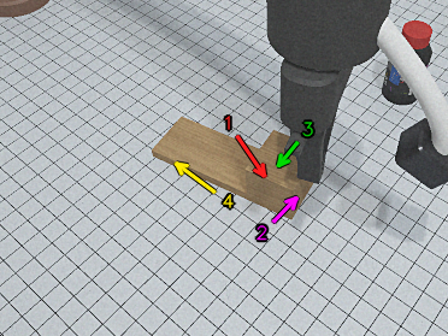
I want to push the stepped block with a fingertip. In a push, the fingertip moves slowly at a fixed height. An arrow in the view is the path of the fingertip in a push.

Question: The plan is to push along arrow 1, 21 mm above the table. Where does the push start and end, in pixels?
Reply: From (237, 136) to (264, 175)

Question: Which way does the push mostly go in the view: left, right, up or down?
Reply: down

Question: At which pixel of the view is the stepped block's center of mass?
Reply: (257, 167)

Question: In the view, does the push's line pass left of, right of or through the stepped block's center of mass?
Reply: Through it

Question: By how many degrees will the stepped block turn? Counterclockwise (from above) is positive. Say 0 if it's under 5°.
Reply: 0
